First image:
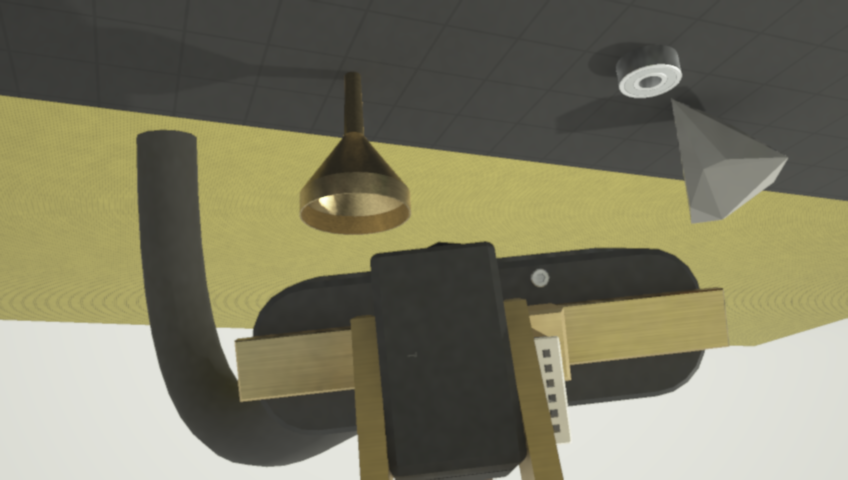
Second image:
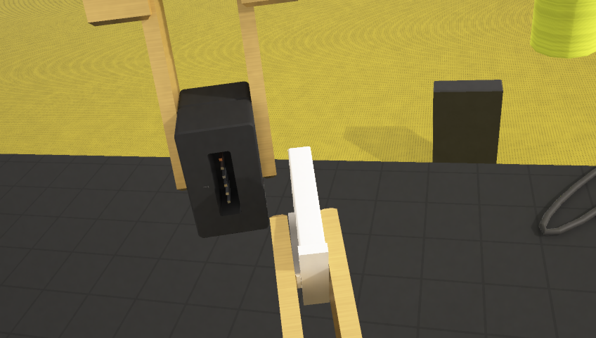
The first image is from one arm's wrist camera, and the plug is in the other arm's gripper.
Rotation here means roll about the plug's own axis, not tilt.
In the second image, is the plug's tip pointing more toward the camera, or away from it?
Away

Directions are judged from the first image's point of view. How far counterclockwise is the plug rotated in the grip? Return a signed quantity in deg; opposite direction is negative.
0.0
